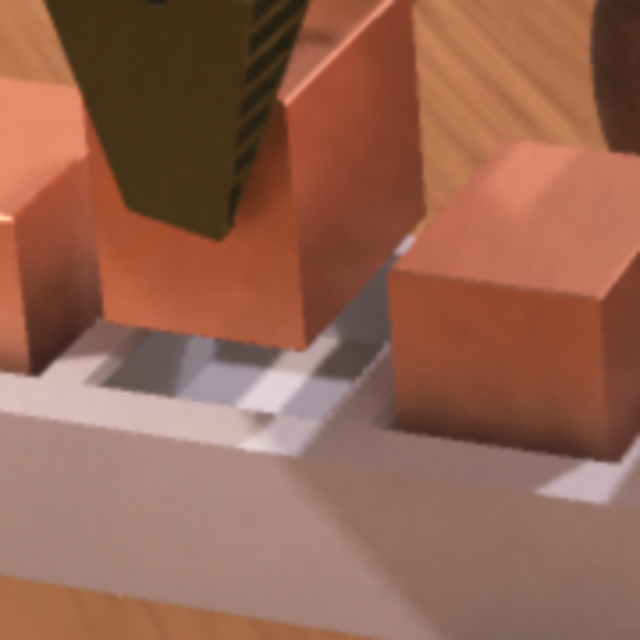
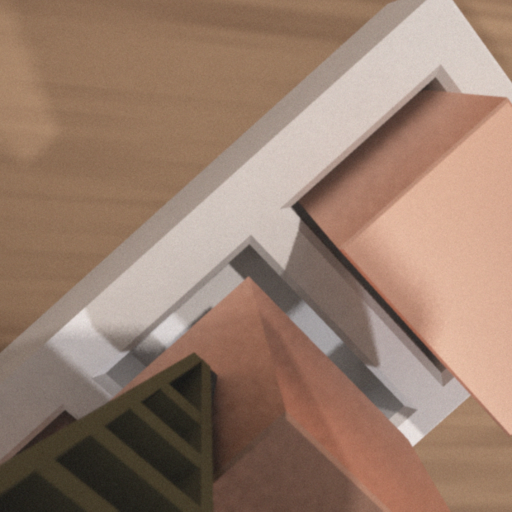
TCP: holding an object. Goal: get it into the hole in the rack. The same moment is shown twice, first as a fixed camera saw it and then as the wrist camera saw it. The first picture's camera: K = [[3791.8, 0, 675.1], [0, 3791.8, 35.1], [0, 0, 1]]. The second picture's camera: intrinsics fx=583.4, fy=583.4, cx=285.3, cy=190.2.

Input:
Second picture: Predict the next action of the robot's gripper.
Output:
It's lined up and straight, so guide it straight in.
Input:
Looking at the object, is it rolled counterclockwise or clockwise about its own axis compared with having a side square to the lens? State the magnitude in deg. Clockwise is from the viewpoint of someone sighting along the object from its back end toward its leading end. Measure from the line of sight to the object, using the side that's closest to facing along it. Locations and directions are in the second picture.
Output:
counterclockwise, 31°
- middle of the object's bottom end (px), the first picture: (269, 270)
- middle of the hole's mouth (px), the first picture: (275, 321)
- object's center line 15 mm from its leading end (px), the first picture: (262, 178)
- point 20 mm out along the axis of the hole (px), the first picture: (264, 200)
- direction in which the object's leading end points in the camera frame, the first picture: [0.03, 0.91, 0.41]
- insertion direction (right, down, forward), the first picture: [0.04, 0.91, 0.41]
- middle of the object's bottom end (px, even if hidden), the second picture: (264, 421)
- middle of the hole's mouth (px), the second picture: (263, 394)
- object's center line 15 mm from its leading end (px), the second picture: (276, 480)
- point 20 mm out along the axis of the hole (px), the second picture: (280, 464)
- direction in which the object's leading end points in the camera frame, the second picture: [-0.16, -0.20, 0.97]
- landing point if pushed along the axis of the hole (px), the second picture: (257, 392)
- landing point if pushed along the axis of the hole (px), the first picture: (274, 325)
